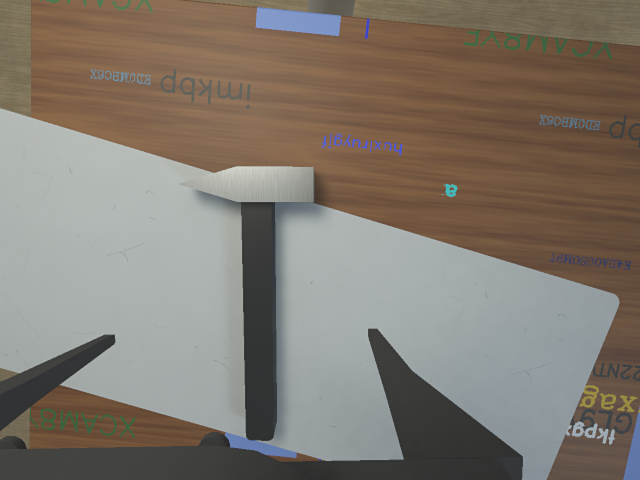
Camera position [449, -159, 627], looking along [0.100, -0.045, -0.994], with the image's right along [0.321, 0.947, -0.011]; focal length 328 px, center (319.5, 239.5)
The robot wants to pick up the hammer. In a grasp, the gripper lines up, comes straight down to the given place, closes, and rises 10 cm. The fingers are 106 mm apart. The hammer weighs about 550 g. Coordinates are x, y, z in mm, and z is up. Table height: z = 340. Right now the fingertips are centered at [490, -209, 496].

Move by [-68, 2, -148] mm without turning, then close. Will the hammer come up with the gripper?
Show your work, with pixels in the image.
Open fingertips: [196, 193] and [322, 189]
Their height above the table: 8 mm
Way in: clear.
The fingers overlap it by 19 mm from their tips.
Width at the pads: 90 mm
Once gripped, the pads press on it about 15° from head-on.
Weight: about 550 g
Center of mass: [261, 201], 16 mm horizontally from the middle of where it's gripped
The pads can hold that.
Answer: Yes.

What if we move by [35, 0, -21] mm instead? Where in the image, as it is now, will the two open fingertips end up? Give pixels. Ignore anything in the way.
[169, 385] and [384, 380]

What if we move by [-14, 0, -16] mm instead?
[125, 297] and [354, 291]

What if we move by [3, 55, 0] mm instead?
[239, 304] and [497, 297]
